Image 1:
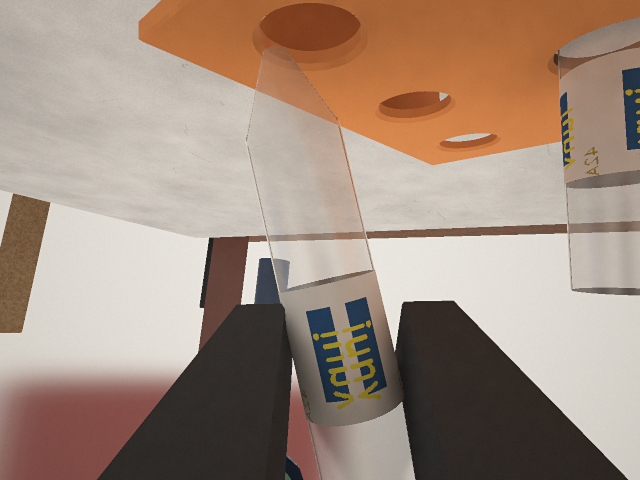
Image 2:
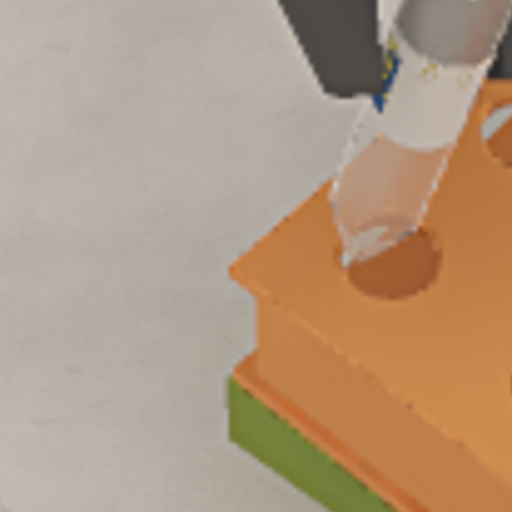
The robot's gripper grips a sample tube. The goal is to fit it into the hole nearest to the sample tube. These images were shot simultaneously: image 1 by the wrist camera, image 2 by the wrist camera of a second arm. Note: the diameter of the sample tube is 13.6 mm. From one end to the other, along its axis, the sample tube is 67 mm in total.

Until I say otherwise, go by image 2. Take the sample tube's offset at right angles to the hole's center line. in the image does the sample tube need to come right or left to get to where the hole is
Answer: right
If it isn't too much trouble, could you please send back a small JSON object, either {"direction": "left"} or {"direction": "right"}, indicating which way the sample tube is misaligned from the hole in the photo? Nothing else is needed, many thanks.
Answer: {"direction": "left"}
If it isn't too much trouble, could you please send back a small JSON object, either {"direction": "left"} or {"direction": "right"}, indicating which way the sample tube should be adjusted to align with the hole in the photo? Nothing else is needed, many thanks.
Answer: {"direction": "right"}
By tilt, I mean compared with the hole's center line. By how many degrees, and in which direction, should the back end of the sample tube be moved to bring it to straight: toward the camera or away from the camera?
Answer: 3°, toward the camera
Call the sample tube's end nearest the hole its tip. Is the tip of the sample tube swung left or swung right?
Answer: It's swung left.
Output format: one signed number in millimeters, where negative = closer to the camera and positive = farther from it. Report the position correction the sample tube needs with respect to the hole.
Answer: 1
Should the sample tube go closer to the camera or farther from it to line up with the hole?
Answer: Farther
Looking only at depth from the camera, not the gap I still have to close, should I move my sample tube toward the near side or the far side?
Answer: Toward the far side.
